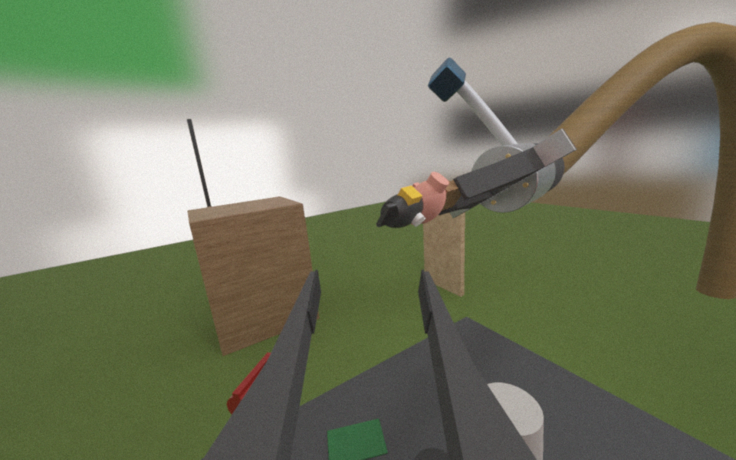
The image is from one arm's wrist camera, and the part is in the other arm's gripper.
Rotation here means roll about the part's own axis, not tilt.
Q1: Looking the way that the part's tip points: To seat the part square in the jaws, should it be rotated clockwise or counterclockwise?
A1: counterclockwise
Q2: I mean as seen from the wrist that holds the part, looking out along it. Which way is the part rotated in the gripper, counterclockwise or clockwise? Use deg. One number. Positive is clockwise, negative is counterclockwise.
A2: 21
